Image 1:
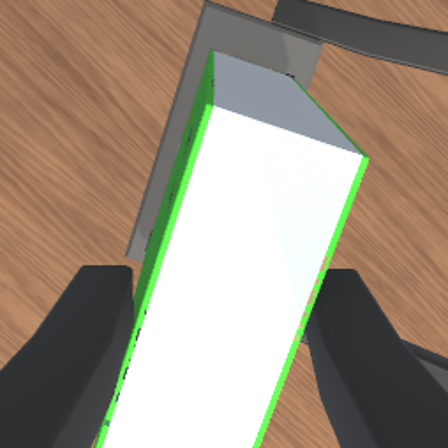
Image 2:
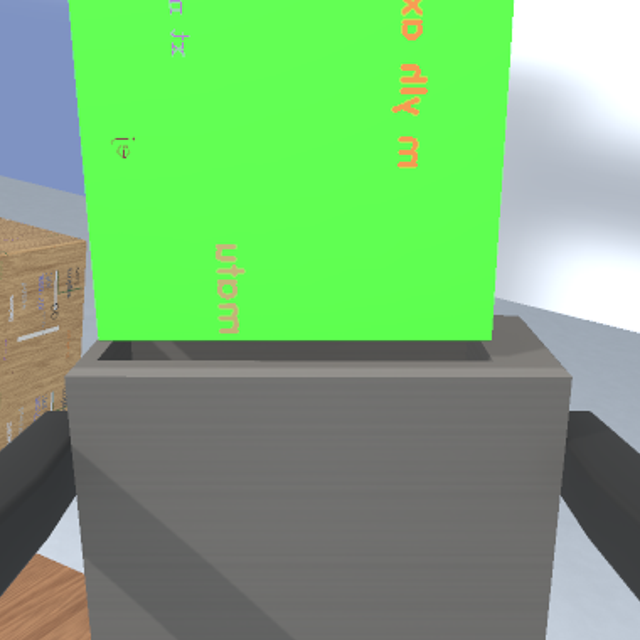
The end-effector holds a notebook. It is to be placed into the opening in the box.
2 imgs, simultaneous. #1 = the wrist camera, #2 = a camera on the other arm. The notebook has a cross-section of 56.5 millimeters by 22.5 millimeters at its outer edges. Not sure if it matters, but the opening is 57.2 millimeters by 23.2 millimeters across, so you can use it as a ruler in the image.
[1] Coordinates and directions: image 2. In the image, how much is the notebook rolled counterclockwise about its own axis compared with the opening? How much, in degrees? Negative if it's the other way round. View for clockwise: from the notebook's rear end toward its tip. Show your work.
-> Across its tip, its midline runs from [115, 321] to [478, 321]
Matched to the opening, that would run from [115, 321] to [478, 321]
So it's rolled about 0°
Answer: 0
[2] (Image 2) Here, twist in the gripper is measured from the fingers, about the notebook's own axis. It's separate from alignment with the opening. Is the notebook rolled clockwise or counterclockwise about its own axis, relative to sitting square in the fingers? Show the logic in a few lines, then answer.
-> Across its tip, its midline runs from [115, 321] to [478, 321]
Square in the fingers, that would run from [111, 336] to [461, 309]
So it's rolled about 17° clockwise
Answer: Clockwise
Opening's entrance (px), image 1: [217, 166]
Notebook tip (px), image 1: [217, 167]
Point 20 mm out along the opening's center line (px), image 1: [218, 180]
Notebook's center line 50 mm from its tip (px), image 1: [218, 210]
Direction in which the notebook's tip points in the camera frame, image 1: [-0.02, -0.30, 0.95]
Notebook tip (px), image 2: [296, 321]
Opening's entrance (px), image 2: [296, 339]
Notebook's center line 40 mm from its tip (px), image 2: [294, 44]
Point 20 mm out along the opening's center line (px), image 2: [295, 209]
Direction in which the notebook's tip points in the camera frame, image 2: [0.00, 0.94, 0.34]
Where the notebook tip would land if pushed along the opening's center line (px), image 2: [296, 339]
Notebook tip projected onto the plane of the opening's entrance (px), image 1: [217, 166]
